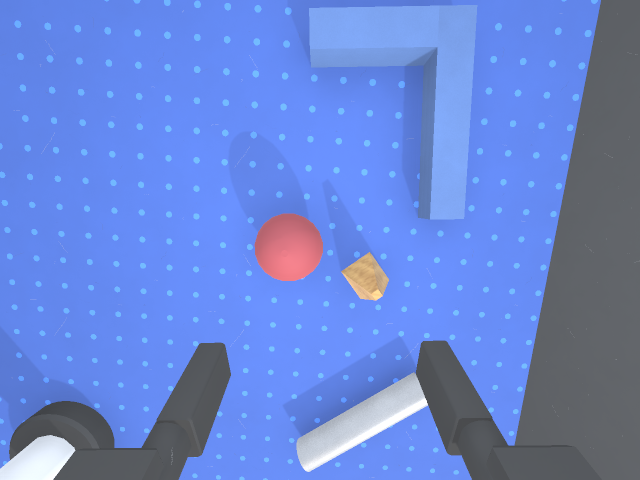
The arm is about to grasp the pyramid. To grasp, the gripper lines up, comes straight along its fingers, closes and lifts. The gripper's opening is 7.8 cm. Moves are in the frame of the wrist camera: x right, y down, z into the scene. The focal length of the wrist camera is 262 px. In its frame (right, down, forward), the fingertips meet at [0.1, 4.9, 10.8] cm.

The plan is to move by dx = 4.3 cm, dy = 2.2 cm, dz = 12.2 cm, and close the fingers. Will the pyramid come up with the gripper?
No

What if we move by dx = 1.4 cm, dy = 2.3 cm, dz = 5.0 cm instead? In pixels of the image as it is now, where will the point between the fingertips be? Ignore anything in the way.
[345, 358]

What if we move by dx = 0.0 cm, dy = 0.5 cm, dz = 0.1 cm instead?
[324, 370]
